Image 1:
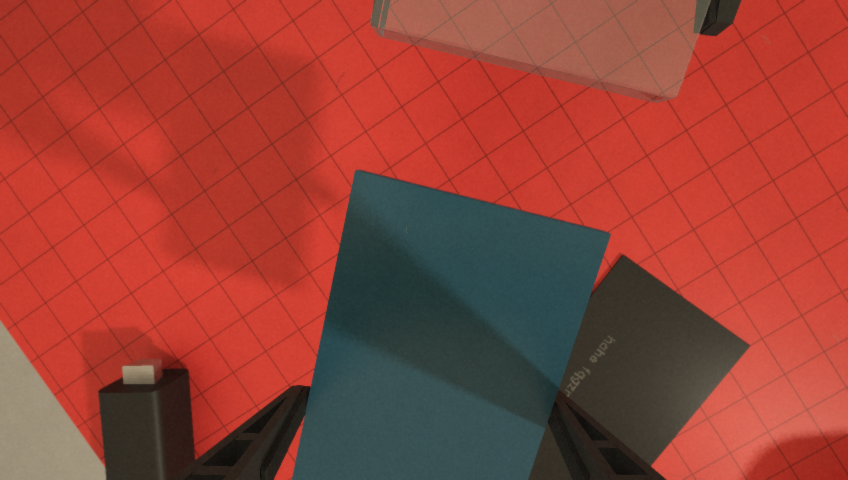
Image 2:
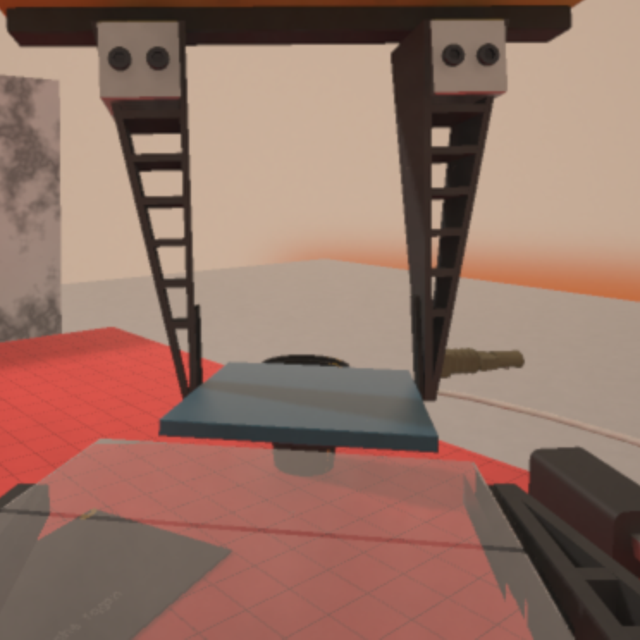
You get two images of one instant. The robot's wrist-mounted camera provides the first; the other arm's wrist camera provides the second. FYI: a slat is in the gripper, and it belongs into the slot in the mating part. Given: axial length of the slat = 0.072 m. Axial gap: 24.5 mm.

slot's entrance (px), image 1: [518, 65]
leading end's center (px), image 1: [481, 200]
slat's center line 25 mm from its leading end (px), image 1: [448, 321]
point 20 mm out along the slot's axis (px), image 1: [488, 177]
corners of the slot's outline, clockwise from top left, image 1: [378, 29], [664, 97], [653, 100], [383, 36]
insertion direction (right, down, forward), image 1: [0.24, -0.95, -0.20]
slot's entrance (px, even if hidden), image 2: [280, 475]
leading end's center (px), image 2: [295, 436]
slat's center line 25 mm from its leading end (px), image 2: [305, 406]
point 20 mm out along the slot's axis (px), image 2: [293, 439]
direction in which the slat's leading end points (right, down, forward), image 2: [-0.12, -0.05, -0.99]
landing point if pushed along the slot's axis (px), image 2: [280, 479]
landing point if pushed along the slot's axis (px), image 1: [517, 66]

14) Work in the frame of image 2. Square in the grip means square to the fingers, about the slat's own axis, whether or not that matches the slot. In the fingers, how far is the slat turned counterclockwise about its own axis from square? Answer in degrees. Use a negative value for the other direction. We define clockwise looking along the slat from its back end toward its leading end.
4

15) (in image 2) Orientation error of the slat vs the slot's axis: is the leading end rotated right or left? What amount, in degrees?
0°

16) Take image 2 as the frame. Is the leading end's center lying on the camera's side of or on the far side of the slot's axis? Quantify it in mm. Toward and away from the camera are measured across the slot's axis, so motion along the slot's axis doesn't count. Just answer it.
0.5 mm to the far side

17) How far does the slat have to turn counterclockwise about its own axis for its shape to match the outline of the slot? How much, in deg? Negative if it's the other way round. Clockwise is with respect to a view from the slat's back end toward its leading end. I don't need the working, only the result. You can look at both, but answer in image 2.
0
